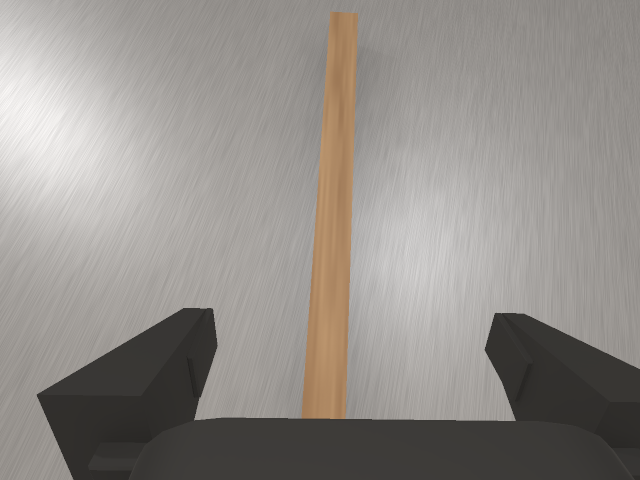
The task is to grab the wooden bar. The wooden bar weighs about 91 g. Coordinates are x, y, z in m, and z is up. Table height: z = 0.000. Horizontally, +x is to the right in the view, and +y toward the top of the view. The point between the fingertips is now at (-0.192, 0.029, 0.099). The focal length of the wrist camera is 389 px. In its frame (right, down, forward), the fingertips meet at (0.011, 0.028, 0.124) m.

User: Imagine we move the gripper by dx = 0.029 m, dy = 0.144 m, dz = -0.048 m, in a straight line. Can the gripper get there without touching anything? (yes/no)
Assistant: yes
